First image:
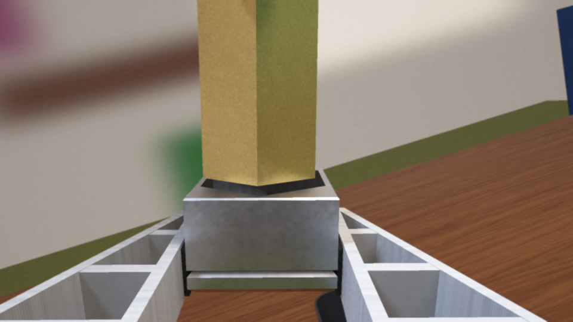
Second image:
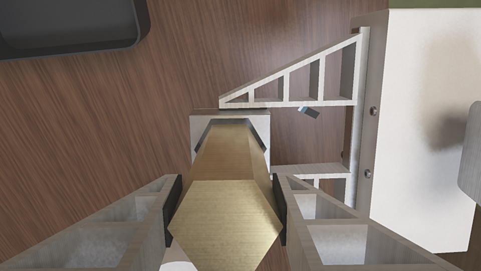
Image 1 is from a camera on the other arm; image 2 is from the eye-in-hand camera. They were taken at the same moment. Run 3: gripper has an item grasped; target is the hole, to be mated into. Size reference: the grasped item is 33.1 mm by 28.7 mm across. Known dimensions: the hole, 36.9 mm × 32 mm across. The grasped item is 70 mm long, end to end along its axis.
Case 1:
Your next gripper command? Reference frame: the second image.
It's lined up and straight, so guide it straight in.
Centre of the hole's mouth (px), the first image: [264, 177]
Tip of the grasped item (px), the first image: [260, 171]
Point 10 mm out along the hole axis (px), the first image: [263, 142]
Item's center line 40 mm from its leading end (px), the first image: [259, 20]
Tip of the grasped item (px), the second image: [230, 152]
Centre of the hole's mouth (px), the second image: [230, 149]
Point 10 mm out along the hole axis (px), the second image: [230, 155]
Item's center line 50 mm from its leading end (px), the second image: [227, 196]
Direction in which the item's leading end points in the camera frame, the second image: [0.01, -0.24, 0.97]
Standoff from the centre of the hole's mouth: 2 mm
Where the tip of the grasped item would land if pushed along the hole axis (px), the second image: [230, 151]
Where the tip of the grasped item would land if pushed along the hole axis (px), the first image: [260, 177]

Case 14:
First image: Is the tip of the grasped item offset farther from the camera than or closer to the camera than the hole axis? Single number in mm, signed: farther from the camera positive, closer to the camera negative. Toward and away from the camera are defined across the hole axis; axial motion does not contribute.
0
